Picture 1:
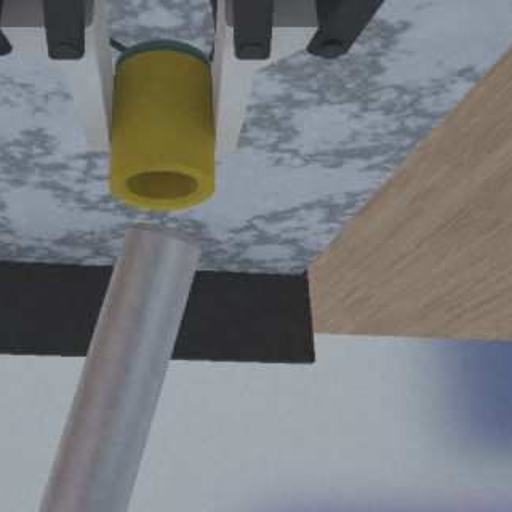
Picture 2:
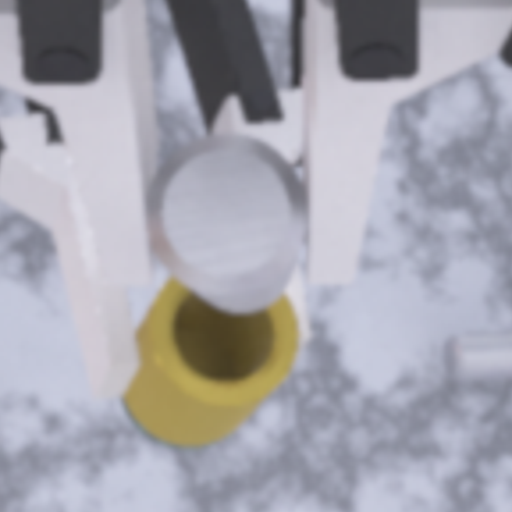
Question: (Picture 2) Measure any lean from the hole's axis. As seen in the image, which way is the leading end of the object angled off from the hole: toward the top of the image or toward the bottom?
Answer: top
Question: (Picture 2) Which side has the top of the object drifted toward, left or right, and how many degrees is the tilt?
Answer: Left, 13°
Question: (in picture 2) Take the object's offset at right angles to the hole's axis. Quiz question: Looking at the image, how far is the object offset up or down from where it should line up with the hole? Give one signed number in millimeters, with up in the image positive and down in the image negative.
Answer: +7.4 mm
